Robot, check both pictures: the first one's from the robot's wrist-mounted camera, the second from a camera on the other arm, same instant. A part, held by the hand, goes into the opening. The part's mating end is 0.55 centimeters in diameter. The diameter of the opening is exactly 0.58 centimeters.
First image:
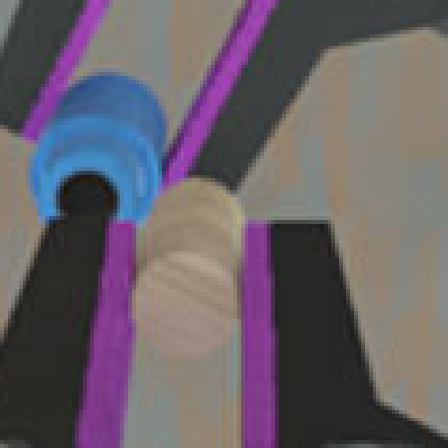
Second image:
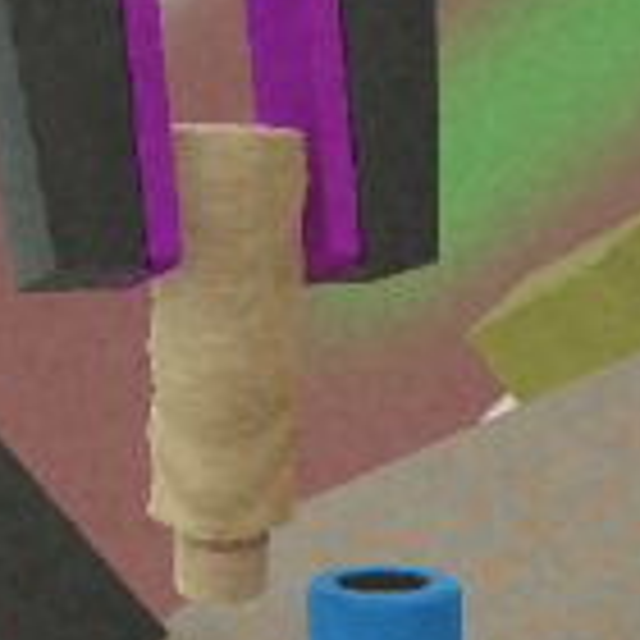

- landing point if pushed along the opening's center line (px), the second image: x=222, y=595
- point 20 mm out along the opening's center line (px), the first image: x=62, y=282
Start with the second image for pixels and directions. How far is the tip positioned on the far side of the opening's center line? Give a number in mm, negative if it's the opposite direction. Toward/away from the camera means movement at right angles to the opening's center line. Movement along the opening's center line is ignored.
-3.2
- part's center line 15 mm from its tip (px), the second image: x=226, y=347
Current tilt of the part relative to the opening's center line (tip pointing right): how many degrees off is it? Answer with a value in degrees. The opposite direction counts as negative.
-3
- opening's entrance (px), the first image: x=87, y=200
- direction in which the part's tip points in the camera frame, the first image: [0.00, -0.18, 0.98]
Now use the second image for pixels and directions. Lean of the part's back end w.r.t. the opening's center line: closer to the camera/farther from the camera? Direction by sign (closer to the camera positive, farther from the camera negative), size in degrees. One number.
5
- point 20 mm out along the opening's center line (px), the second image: x=382, y=262
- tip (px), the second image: x=222, y=589
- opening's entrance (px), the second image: x=383, y=581
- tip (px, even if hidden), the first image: x=198, y=213
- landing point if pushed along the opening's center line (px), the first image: x=198, y=211
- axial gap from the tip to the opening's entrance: 0.4 mm
